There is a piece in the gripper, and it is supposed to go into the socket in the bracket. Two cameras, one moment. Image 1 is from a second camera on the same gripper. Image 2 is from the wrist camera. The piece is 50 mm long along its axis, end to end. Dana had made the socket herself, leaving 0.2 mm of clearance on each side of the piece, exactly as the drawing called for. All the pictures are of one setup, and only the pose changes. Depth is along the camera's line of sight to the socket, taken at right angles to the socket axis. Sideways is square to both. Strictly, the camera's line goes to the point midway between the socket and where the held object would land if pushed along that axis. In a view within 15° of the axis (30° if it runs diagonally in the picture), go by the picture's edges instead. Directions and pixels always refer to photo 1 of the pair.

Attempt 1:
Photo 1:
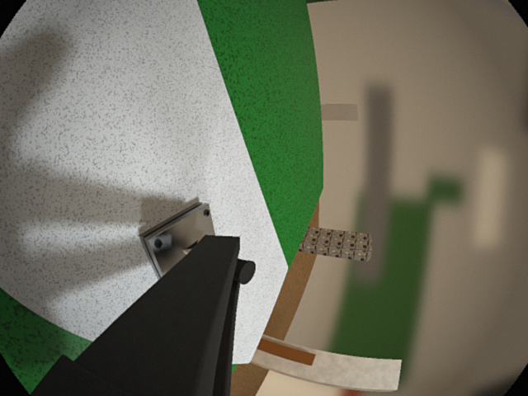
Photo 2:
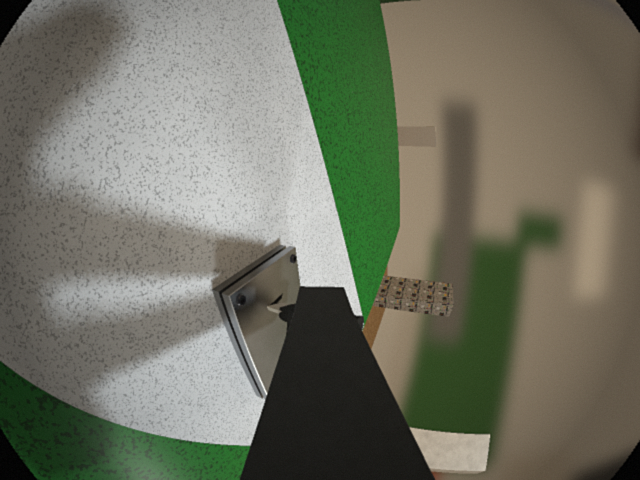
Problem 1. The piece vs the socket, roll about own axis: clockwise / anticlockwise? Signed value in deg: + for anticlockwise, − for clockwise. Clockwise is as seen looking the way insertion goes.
-25

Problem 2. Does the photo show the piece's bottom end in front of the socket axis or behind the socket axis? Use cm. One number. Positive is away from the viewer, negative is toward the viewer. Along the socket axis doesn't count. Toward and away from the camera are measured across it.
-0.12

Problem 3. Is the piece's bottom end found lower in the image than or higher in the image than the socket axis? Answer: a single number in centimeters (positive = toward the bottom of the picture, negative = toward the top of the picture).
0.33

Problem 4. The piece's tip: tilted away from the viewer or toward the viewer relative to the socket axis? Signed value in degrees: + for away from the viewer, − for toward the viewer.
1
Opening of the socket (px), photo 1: [191, 246]
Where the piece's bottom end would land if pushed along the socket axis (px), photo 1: [189, 250]

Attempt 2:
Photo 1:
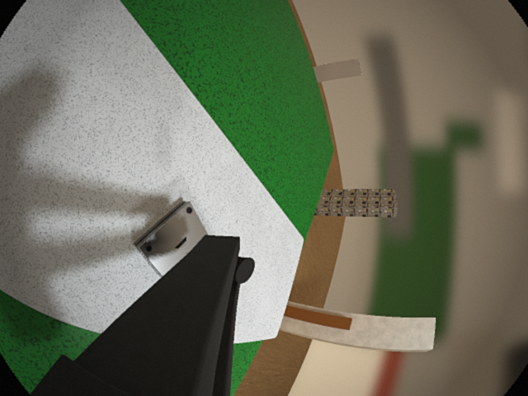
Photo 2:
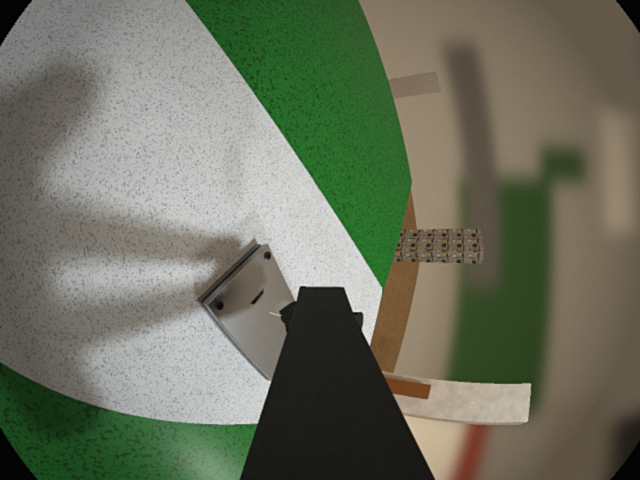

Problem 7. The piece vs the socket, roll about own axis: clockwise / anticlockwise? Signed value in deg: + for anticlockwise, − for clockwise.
-18

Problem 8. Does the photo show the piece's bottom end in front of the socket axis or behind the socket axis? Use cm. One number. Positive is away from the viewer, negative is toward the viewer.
-0.35

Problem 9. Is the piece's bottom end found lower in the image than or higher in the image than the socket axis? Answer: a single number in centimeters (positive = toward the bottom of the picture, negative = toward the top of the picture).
0.35

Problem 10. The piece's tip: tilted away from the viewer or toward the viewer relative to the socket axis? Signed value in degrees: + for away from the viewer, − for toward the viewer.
-2
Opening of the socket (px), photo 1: [181, 243]
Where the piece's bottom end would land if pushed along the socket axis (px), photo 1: [176, 246]

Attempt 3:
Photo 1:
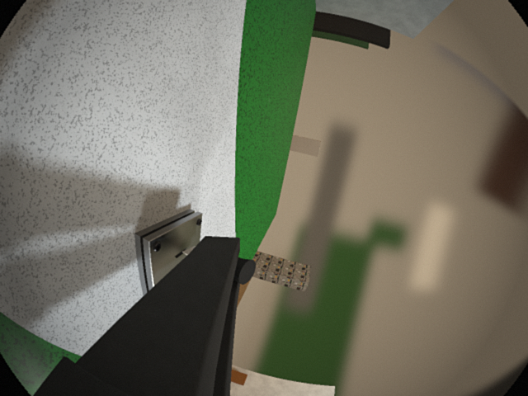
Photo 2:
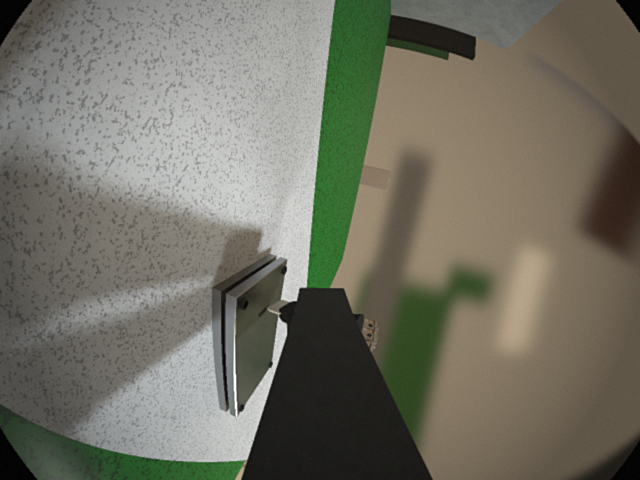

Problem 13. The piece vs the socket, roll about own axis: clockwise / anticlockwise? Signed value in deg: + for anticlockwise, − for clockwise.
0

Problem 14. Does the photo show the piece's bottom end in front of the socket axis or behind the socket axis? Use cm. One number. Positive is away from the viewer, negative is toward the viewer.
0.46

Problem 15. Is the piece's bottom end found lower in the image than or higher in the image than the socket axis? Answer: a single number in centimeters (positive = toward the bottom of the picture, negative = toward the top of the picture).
-0.49

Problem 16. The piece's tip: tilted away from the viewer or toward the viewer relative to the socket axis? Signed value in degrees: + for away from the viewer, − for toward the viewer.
18
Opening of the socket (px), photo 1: [180, 253]
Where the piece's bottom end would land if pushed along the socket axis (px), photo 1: [186, 248]
